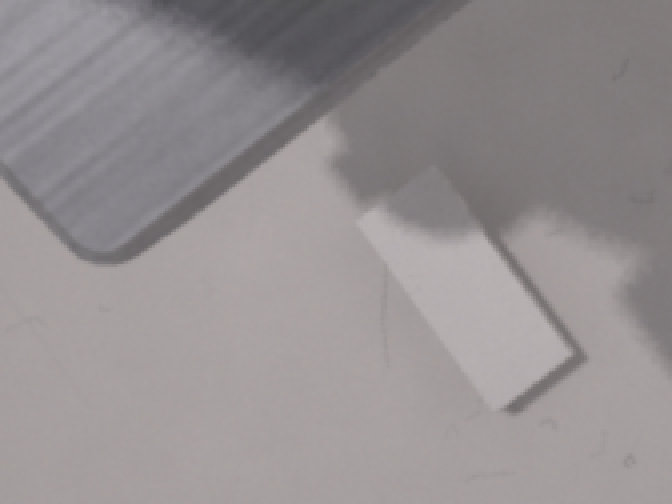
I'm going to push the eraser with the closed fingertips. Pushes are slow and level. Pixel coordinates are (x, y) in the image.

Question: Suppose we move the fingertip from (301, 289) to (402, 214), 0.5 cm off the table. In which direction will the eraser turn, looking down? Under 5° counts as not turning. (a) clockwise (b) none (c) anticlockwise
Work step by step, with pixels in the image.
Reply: In the image, it goes mostly right.
The center of mass is at (467, 288).
The push's line passes above the center of mass.
Pushing right, above the center of mass, turns it clockwise.
Answer: a
